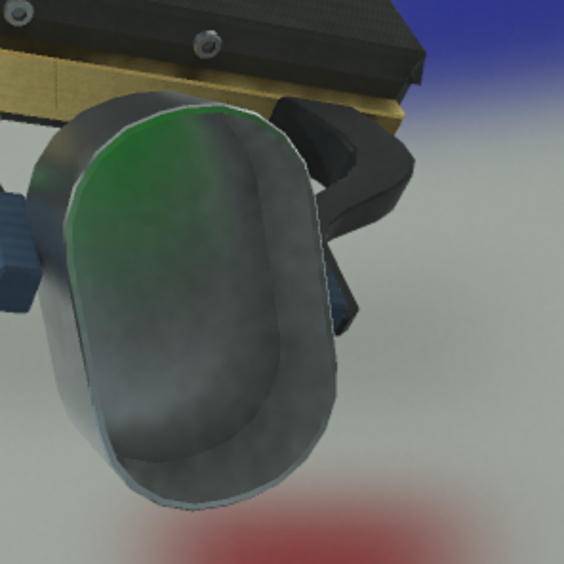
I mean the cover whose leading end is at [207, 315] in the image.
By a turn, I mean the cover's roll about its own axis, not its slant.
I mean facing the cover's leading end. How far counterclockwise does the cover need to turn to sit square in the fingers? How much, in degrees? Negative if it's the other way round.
-21

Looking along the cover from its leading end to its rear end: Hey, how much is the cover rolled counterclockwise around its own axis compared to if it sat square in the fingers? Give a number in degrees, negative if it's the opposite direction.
21
